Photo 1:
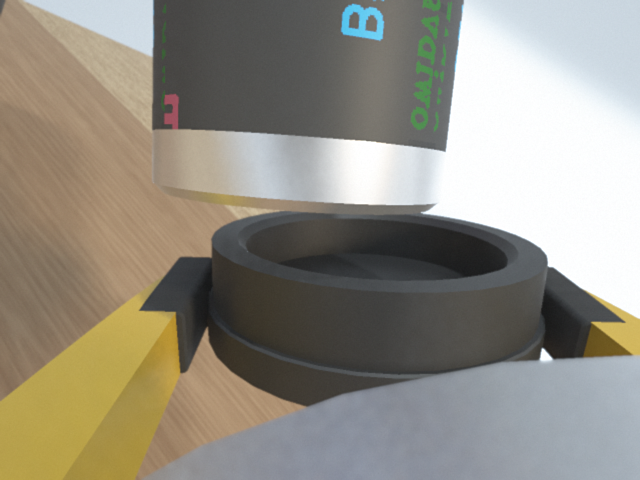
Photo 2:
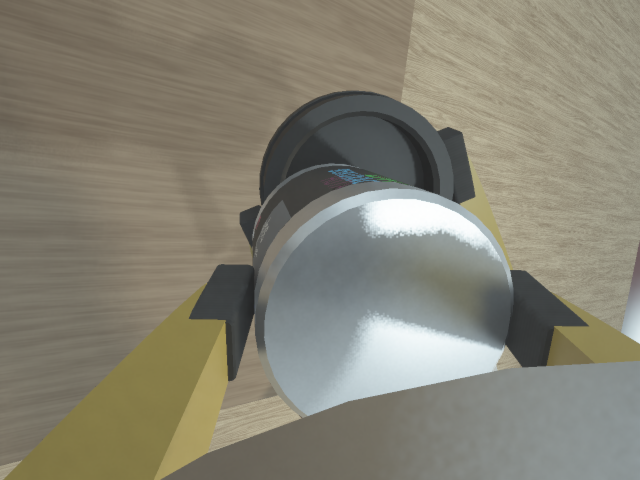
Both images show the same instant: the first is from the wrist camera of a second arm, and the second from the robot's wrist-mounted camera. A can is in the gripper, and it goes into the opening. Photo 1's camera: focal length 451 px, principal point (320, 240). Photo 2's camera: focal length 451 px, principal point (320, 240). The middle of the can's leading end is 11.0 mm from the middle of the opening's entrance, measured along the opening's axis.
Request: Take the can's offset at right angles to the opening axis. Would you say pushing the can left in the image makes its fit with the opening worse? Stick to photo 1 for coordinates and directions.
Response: Yes
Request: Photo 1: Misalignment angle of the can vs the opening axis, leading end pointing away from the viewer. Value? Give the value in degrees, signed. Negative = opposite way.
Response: -4
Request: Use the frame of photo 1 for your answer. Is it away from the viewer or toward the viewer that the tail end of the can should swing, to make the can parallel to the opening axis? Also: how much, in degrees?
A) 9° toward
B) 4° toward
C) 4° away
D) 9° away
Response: B
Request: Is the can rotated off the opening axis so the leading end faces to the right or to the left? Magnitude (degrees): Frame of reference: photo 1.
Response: left, 2°
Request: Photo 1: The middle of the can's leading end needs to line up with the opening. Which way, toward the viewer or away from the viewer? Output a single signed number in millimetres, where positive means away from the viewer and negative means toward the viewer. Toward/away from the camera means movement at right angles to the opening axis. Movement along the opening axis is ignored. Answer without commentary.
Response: 11
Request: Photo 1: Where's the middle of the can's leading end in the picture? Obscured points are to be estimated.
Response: (298, 197)
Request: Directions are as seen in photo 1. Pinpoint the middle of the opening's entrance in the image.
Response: (373, 236)
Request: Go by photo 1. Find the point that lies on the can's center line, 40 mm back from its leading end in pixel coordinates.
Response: (310, 11)
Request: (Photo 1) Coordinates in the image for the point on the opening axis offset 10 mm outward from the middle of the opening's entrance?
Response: (375, 197)
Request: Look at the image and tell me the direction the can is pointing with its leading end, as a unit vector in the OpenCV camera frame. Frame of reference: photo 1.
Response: [-0.07, 0.98, 0.17]
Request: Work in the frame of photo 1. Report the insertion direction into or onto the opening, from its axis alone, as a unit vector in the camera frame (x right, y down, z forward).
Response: [-0.03, 0.97, 0.24]
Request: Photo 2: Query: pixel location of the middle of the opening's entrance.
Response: (361, 196)
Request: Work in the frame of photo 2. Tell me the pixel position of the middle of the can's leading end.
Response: (331, 242)
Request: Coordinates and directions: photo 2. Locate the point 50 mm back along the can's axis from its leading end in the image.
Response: (360, 282)
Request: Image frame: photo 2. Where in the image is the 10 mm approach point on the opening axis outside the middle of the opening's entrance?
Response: (366, 202)
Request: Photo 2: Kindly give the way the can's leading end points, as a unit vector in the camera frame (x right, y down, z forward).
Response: [-0.15, -0.23, 0.96]
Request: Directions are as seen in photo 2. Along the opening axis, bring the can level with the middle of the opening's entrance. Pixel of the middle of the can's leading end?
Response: (326, 234)
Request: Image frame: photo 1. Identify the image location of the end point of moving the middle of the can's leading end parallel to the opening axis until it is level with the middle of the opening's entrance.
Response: (297, 243)
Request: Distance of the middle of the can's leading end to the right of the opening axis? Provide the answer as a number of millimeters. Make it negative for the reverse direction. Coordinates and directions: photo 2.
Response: -14
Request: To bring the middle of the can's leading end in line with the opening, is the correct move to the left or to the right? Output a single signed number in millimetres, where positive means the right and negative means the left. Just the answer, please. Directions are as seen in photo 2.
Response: 14
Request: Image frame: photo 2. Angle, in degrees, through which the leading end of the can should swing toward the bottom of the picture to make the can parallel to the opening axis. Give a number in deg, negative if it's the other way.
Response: -5
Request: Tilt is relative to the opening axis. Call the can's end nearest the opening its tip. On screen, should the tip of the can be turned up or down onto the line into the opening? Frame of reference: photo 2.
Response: up
